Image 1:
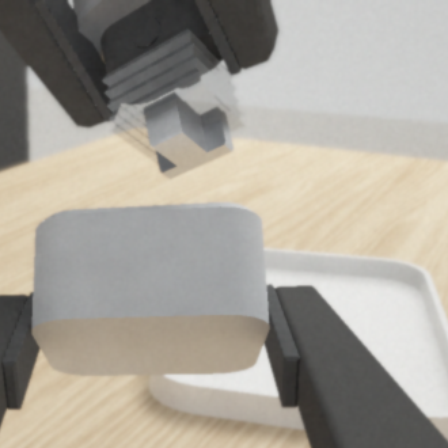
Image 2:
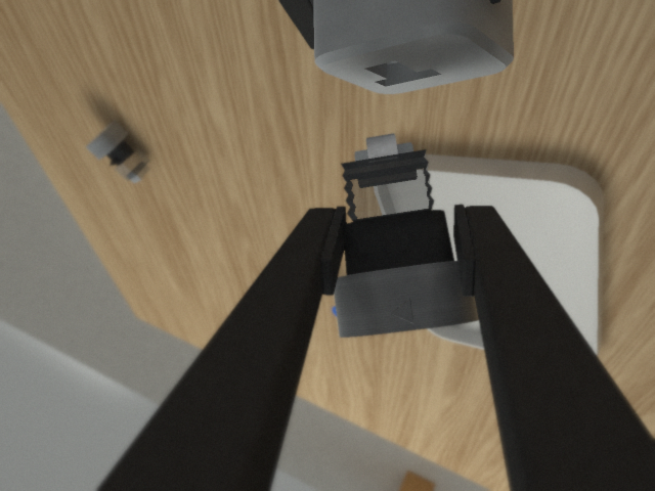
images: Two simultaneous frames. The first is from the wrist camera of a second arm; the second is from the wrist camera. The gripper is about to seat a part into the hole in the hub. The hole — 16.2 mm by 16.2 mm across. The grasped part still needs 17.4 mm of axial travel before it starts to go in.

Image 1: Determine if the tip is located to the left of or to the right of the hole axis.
right
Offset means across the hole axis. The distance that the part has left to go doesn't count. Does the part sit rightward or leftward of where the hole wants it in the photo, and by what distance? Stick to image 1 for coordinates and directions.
Rightward, 2.5 mm
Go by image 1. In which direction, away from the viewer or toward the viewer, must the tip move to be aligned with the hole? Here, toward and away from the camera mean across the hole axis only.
away
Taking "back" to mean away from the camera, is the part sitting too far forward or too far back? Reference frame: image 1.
too far forward
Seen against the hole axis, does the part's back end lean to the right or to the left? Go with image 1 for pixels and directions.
left
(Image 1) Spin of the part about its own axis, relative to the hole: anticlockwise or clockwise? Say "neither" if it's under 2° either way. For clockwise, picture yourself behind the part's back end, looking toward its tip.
clockwise
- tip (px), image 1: (184, 153)
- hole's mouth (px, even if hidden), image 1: (174, 245)
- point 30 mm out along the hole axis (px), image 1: (170, 108)
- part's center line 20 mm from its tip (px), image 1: (166, 66)
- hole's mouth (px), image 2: (396, 73)
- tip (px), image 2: (382, 143)
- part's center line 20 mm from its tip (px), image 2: (393, 225)
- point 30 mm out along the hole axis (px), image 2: (399, 196)
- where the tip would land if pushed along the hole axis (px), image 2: (380, 71)
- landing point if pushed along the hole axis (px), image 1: (187, 236)
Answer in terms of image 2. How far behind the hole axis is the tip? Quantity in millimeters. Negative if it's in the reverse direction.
-1.8
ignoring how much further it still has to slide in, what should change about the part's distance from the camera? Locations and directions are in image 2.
make it farther
